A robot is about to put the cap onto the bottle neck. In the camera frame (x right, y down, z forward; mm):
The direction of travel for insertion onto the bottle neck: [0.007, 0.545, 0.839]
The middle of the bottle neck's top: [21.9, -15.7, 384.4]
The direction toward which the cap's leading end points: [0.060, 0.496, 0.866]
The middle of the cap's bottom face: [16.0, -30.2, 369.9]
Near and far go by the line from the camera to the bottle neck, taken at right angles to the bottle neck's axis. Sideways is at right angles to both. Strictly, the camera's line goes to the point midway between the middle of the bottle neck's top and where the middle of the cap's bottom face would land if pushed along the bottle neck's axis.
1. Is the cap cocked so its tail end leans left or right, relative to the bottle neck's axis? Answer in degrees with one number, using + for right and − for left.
-3
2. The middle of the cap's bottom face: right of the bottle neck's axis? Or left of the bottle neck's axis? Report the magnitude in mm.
6.0 mm left
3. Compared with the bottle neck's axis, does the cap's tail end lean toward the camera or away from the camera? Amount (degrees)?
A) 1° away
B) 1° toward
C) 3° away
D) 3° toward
D
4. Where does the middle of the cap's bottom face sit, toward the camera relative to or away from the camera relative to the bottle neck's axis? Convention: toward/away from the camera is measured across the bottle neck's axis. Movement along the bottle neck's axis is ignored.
Away
